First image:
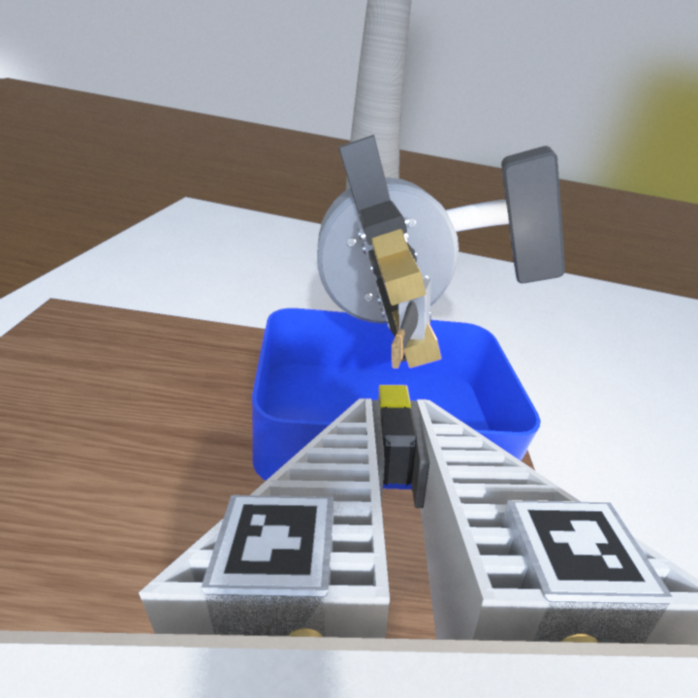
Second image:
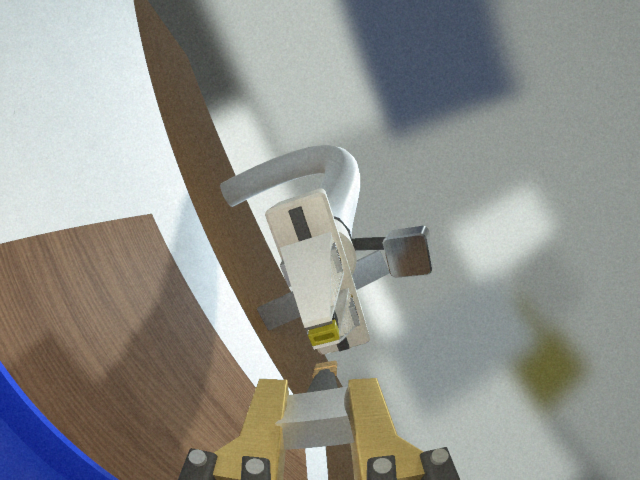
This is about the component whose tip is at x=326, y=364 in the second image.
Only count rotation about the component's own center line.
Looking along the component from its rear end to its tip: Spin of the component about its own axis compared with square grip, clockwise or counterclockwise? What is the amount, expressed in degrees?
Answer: 13° counterclockwise
